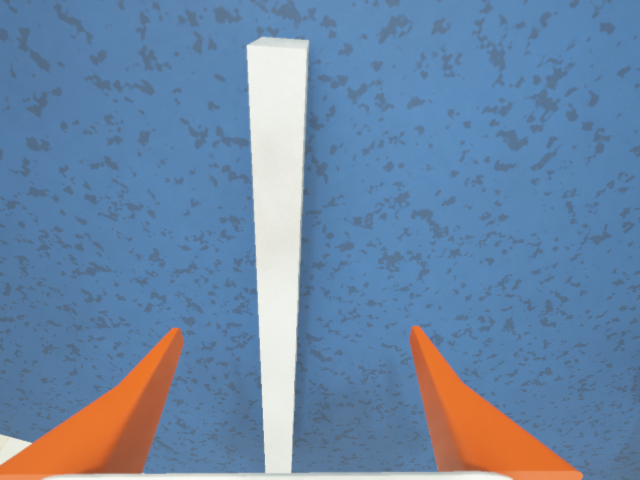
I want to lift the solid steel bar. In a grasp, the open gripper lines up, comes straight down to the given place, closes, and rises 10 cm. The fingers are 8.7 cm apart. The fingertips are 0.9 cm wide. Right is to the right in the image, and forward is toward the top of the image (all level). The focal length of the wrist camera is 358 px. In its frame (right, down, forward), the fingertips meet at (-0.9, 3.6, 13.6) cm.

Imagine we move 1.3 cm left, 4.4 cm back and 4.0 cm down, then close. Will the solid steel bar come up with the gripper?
Yes.

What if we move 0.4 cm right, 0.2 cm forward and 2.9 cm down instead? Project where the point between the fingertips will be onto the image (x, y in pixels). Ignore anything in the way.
(308, 280)

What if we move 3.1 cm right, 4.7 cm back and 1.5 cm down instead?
(364, 377)

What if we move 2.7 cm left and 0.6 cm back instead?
(228, 344)

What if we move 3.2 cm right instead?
(380, 333)
